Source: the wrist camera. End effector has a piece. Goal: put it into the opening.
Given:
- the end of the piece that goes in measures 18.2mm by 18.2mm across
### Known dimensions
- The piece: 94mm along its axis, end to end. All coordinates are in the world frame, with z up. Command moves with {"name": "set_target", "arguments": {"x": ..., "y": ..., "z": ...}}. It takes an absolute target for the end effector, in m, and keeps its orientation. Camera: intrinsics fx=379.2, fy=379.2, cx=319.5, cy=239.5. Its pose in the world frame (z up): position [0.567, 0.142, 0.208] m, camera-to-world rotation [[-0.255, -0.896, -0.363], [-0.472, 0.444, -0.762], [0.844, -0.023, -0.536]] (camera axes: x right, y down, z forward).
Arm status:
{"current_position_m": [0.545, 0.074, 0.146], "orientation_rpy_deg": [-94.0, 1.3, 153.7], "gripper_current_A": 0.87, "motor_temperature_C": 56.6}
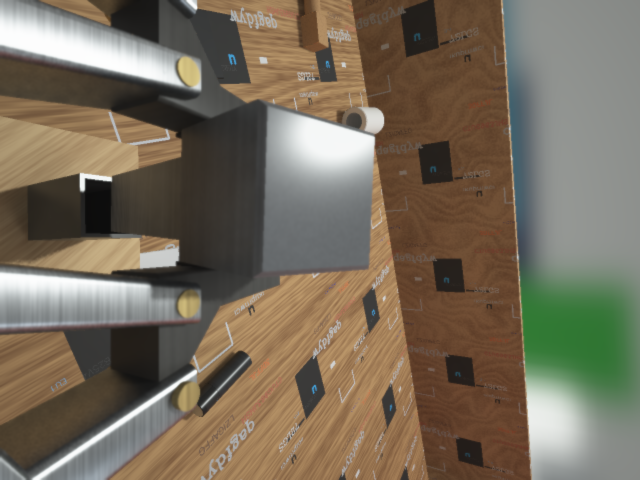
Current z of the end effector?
0.146

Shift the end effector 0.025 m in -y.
{"name": "set_target", "arguments": {"x": 0.545, "y": 0.049, "z": 0.146}}

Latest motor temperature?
56.6 C

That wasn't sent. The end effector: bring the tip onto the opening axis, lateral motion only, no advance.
{"name": "set_target", "arguments": {"x": 0.545, "y": 0.074, "z": 0.146}}
